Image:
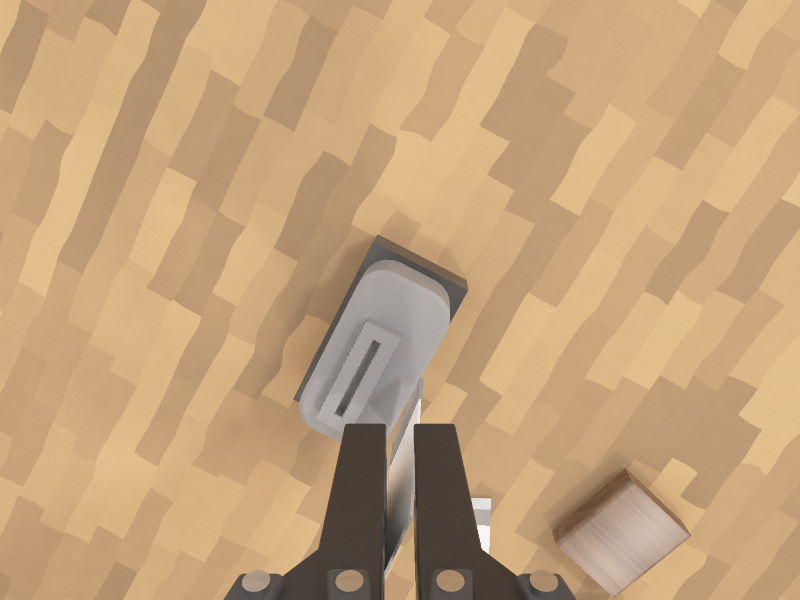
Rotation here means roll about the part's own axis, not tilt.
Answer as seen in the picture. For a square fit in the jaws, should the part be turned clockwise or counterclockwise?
counterclockwise
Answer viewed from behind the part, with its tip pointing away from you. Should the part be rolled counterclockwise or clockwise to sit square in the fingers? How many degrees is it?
counterclockwise, 19°
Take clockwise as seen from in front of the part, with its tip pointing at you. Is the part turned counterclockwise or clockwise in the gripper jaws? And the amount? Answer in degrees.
counterclockwise, 19°
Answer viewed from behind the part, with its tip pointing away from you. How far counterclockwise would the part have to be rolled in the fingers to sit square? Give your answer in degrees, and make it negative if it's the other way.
19
